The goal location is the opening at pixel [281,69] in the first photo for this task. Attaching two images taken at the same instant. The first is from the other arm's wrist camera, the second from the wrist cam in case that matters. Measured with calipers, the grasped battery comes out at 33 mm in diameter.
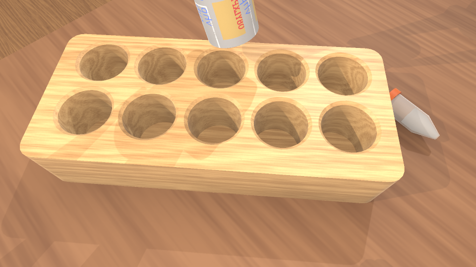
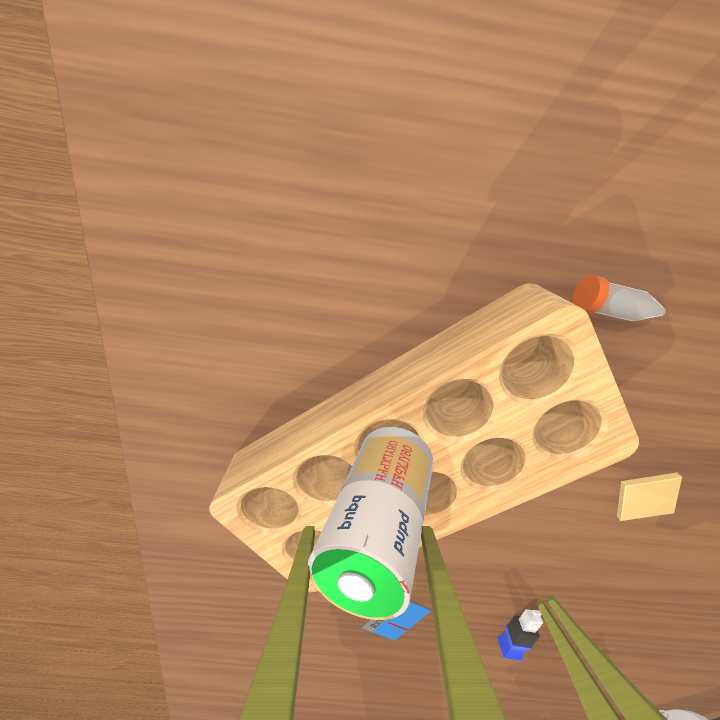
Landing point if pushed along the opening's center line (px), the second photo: (392, 428)
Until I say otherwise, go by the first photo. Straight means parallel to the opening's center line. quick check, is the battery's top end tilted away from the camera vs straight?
yes
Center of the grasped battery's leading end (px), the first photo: (233, 32)
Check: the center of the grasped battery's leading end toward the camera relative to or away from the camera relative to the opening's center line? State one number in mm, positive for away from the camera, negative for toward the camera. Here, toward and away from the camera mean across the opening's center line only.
9.7
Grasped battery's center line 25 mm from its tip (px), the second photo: (383, 497)
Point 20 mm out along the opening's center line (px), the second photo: (472, 437)
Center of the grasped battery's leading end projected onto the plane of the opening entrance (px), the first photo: (233, 56)
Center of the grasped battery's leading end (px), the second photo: (396, 456)
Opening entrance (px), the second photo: (460, 411)
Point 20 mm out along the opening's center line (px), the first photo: (285, 48)
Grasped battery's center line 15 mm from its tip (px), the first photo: (227, 10)
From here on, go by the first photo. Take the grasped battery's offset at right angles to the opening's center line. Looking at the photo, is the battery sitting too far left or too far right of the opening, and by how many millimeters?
Too far left, 33.5 mm
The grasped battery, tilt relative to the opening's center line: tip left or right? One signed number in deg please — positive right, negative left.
14.1
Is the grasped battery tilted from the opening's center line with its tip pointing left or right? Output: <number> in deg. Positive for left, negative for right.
-14.1
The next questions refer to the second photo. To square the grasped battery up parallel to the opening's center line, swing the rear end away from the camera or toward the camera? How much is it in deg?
Away, 5.6 degrees
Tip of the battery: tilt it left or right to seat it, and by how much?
Left by 16.1°
